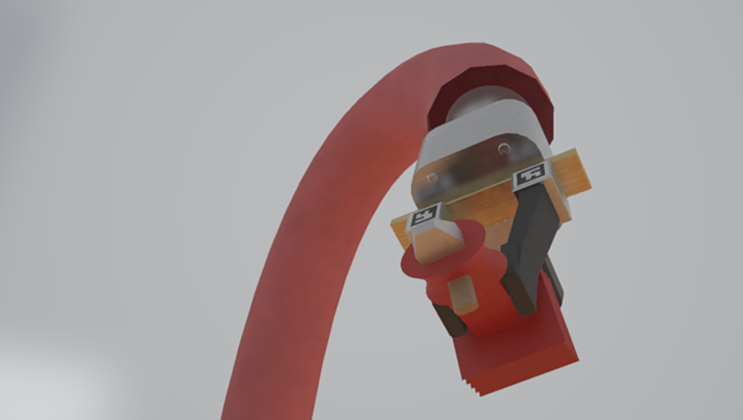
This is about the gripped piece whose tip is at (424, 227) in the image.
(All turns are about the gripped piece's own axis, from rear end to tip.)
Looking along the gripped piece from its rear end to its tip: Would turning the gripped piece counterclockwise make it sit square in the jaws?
yes
